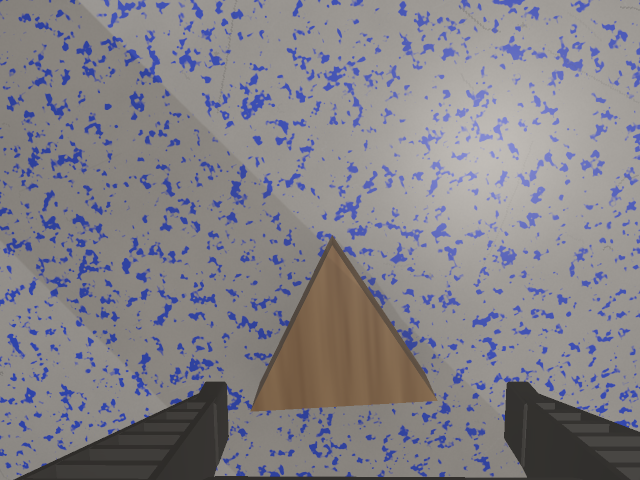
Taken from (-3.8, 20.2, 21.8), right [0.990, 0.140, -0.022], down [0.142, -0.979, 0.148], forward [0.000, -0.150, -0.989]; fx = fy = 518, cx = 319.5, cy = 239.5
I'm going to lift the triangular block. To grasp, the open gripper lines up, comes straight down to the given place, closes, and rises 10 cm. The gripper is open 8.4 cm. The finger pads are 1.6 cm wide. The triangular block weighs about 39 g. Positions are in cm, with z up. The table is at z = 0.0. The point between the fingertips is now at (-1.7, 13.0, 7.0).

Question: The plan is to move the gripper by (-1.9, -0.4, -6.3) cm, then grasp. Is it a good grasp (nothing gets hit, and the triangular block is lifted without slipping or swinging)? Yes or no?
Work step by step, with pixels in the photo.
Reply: Open fingertips: (212, 342) and (409, 342)
Their height above the table: 0.7 cm
Way in: a finger hits the triangular block at (418, 372).
Answer: No

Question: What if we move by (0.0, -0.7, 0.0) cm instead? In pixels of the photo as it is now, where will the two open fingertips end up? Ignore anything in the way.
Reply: (225, 429) and (500, 430)

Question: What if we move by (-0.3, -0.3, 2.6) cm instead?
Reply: (196, 467) and (526, 469)

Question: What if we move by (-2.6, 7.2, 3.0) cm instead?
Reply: (126, 164) and (498, 160)
